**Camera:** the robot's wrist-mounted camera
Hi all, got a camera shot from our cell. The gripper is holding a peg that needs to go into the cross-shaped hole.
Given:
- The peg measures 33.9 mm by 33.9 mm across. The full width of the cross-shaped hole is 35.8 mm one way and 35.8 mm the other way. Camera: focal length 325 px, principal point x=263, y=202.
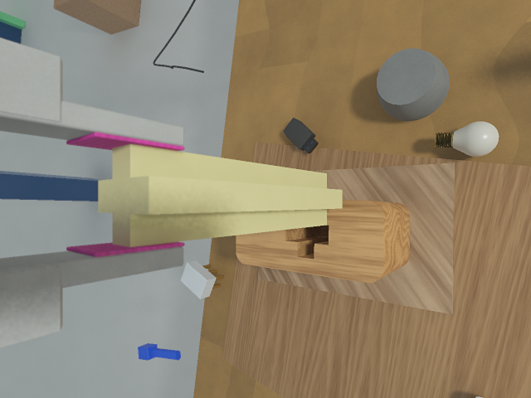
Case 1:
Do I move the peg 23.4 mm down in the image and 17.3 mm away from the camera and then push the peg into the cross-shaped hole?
Not yet. Swing the peg's tail end 3° toward the camera, pivoting on its leading end. Then make that move, and push it straight in.

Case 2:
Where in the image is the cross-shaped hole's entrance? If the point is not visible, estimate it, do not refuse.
x=305, y=233

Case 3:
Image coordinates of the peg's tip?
x=318, y=199

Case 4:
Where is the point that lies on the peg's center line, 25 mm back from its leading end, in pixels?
x=298, y=198

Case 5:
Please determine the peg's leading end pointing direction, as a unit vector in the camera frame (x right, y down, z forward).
[0.62, 0.00, 0.78]

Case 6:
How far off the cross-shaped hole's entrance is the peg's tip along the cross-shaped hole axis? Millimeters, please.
11.9 mm

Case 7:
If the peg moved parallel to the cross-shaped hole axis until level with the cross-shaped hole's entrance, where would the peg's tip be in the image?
x=326, y=199

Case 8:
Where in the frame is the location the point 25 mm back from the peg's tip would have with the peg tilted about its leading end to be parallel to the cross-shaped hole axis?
x=300, y=198
